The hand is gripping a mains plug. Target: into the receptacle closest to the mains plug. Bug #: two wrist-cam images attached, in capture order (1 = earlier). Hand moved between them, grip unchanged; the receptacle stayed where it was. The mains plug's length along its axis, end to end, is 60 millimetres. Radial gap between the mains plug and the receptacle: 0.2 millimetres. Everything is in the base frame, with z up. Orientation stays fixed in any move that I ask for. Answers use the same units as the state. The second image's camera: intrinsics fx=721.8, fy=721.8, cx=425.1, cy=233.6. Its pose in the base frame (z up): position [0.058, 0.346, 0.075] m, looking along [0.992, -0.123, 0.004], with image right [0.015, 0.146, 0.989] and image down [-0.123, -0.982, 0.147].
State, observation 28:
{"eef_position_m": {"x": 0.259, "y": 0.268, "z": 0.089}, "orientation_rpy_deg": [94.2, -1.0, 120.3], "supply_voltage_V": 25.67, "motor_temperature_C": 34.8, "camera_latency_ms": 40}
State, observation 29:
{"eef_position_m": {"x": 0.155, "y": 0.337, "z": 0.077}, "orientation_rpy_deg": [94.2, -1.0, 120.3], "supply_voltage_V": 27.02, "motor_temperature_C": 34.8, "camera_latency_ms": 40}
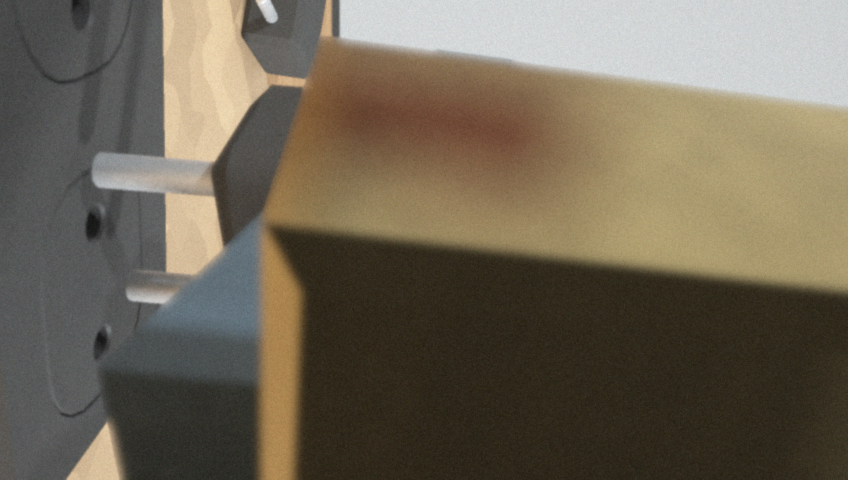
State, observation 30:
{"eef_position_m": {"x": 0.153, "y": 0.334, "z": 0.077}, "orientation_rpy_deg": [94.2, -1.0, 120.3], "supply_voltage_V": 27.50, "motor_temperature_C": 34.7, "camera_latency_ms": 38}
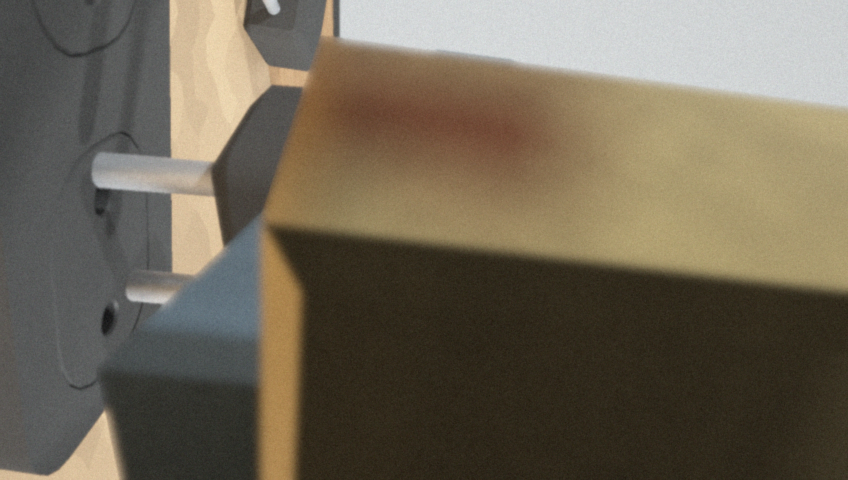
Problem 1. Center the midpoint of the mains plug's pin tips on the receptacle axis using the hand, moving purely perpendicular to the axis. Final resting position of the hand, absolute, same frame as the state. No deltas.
{"x": 0.158, "y": 0.329, "z": 0.077}
